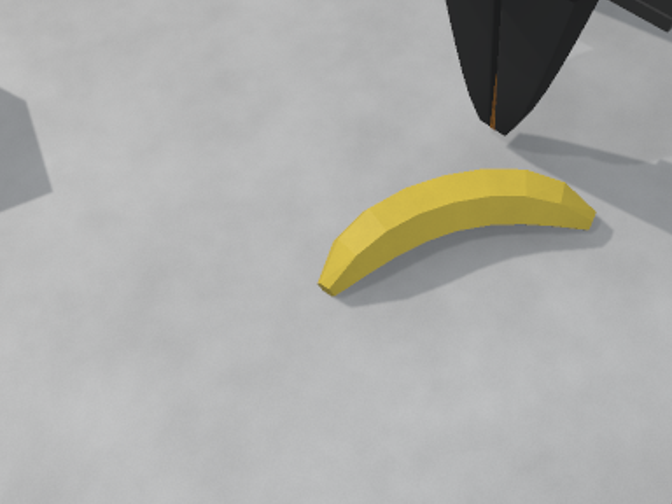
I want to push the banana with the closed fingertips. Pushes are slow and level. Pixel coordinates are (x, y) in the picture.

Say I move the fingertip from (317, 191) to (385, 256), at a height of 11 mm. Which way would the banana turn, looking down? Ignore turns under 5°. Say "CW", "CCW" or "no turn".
CCW
